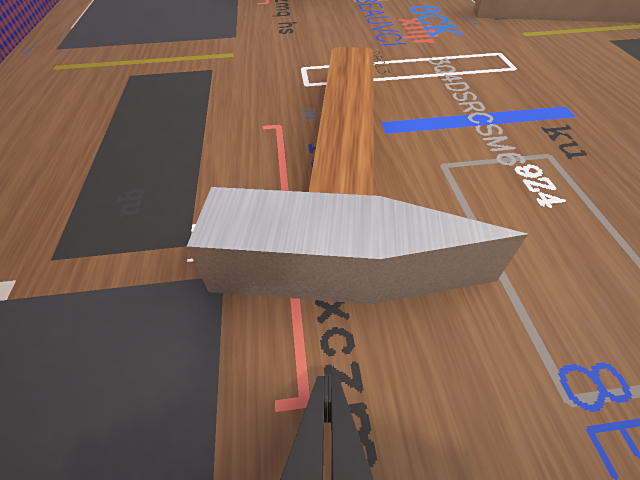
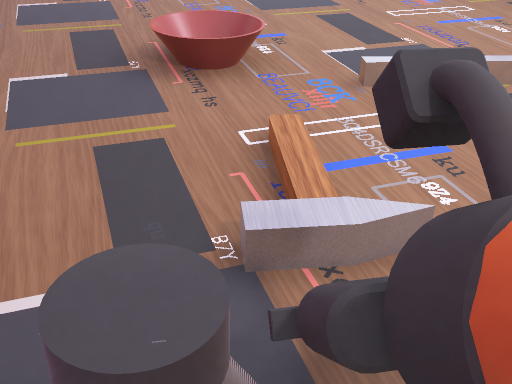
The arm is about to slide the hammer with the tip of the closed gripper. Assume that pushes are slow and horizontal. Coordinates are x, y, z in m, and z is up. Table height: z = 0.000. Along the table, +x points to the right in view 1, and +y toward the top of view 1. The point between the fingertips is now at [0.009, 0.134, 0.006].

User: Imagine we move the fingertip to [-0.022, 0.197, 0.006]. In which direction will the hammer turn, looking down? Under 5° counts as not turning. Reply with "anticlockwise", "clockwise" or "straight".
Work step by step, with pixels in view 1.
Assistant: The push goes from [327, 384] to [255, 237].
In view 1, it goes mostly up.
The center of mass is at [328, 234]. Projected to the push's height, it's at [328, 248].
The push's line passes left of the center of mass.
Pushing up, left of the center of mass, turns it clockwise.
Answer: clockwise

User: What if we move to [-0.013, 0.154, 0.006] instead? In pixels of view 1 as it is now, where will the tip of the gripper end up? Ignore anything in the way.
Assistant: [267, 329]

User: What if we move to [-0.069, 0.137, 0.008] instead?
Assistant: [92, 373]

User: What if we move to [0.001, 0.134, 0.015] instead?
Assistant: [300, 374]

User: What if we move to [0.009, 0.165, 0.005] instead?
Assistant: [326, 301]
